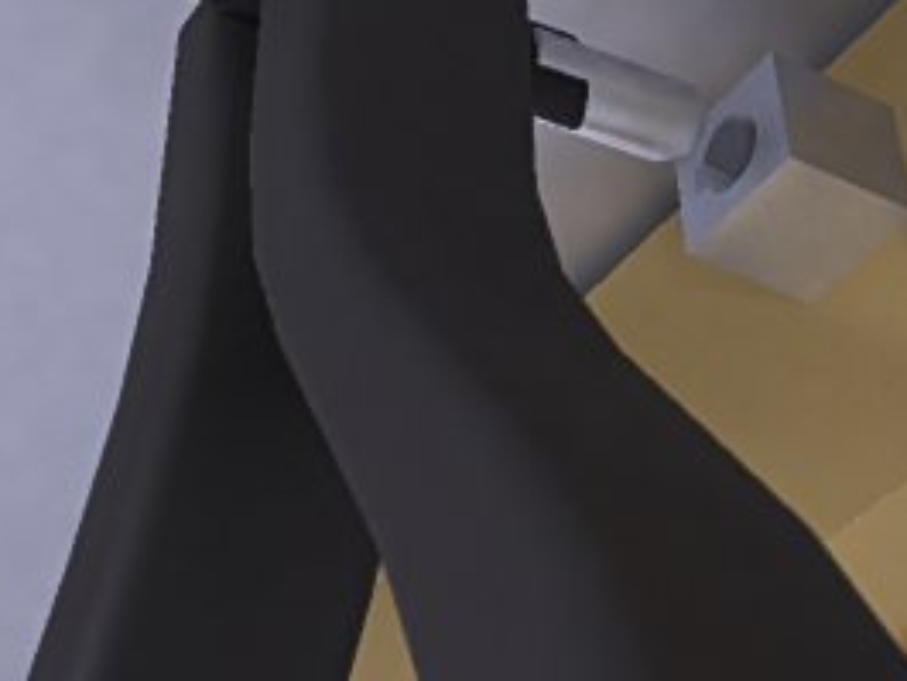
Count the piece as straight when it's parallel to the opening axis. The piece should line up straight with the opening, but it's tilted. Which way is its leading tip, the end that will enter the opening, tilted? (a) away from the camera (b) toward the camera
b
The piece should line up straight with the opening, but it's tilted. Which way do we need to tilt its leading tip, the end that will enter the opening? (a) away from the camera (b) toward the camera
a
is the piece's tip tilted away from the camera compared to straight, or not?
no
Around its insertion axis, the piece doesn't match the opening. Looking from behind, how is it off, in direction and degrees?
Counter-clockwise by 8.4°
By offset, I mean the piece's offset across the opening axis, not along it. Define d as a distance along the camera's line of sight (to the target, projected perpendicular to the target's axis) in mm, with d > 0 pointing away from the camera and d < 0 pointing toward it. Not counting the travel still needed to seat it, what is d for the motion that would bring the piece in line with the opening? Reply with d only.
-1
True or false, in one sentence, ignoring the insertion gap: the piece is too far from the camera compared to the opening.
True, it is too far from the camera.
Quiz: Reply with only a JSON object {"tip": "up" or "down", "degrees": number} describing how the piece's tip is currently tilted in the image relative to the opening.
{"tip": "up", "degrees": 3.7}
